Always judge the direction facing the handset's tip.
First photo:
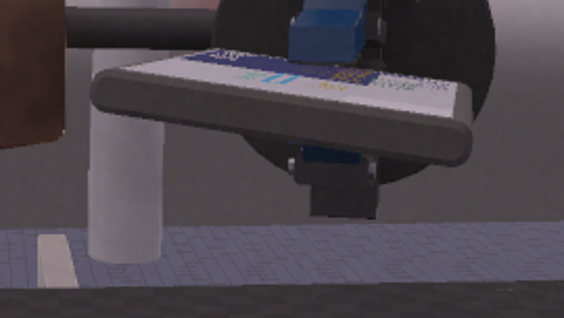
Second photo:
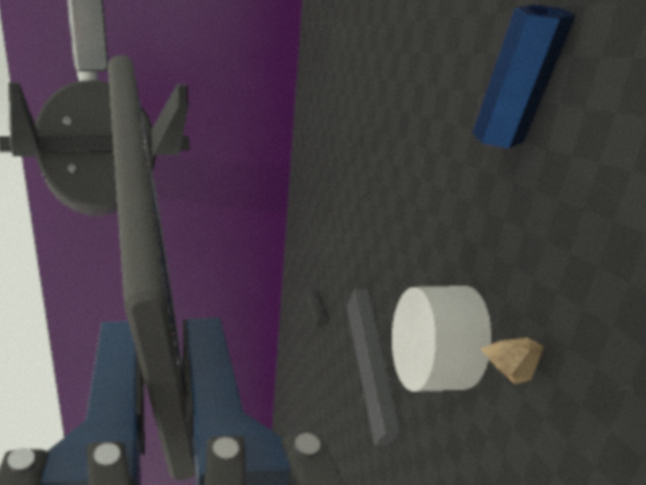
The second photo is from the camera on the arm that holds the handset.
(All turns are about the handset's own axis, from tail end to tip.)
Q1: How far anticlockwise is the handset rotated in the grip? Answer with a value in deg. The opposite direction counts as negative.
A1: -6.8
